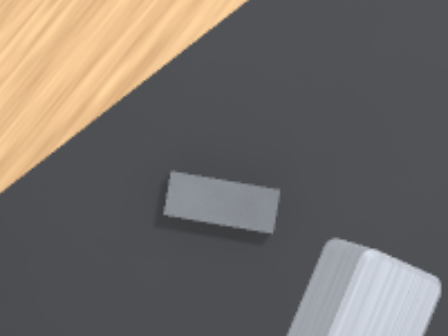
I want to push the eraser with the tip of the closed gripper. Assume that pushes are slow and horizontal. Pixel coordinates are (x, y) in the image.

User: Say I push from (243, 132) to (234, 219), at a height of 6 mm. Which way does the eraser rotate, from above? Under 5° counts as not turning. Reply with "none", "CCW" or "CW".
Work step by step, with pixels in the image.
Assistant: In the image, it goes mostly down.
The center of mass is at (221, 202).
The push's line passes right of the center of mass.
Pushing down, right of the center of mass, turns it clockwise.
Answer: CW
